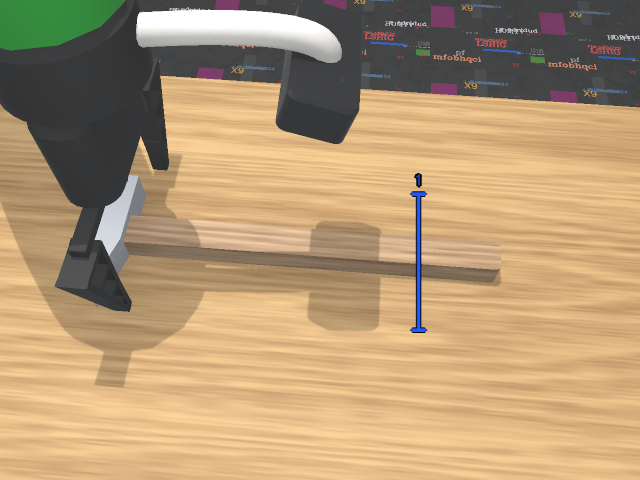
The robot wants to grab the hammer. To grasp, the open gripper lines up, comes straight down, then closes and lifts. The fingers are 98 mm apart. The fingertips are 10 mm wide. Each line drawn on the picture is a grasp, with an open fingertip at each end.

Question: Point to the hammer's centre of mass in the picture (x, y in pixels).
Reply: (143, 230)

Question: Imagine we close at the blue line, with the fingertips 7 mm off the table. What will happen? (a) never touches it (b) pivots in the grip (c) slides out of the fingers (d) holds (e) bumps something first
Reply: b
